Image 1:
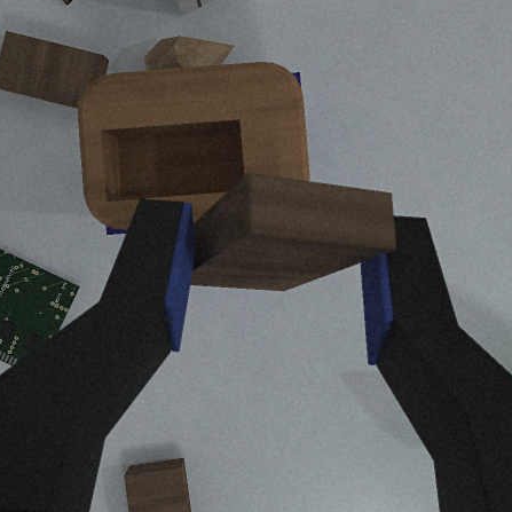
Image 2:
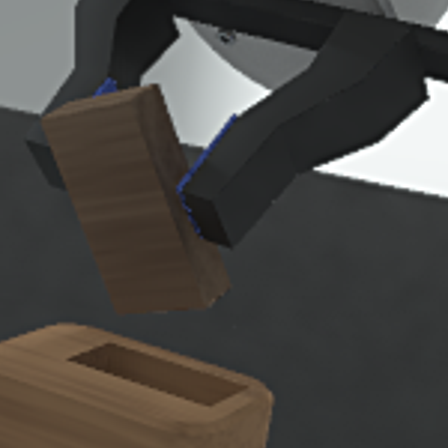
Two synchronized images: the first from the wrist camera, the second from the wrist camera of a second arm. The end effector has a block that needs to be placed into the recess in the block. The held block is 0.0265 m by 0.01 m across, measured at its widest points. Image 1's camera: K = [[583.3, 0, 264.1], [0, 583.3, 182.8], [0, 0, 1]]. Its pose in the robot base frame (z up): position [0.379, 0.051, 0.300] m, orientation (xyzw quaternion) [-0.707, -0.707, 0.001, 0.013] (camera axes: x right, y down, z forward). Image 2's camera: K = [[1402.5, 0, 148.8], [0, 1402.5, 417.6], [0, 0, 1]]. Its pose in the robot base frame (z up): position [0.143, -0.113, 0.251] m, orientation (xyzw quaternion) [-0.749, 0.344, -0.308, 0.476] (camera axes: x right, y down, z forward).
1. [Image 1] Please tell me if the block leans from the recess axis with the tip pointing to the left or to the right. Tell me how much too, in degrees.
Left, 21°

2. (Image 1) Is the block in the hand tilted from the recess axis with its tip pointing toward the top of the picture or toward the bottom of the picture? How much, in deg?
Down, 17°

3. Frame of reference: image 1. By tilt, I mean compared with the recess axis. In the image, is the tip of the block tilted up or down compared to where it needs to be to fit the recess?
down

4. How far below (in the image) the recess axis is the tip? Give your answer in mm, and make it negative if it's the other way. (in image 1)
25

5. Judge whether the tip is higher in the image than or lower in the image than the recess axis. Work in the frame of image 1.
Lower

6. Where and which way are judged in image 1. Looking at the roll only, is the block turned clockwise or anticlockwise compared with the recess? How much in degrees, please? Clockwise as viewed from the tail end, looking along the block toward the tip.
Clockwise, 8°

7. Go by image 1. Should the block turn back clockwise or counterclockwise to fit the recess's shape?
counterclockwise
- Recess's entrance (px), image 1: [173, 160]
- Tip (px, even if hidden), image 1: [230, 266]
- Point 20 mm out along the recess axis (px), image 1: [160, 154]
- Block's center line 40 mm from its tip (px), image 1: [306, 222]
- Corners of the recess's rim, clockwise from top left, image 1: [100, 130], [239, 119], [245, 190], [106, 201]
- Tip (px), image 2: [173, 302]
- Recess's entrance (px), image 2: [157, 373]
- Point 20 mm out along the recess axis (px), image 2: [171, 278]
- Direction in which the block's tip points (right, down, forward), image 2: [0.34, 0.86, 0.37]
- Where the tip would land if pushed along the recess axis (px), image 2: [169, 332]
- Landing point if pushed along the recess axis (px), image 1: [231, 262]

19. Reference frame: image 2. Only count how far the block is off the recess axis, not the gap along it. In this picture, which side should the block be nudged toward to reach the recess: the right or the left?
It should be nudged toward the left.

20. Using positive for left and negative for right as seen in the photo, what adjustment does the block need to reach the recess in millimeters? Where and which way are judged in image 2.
+1 mm
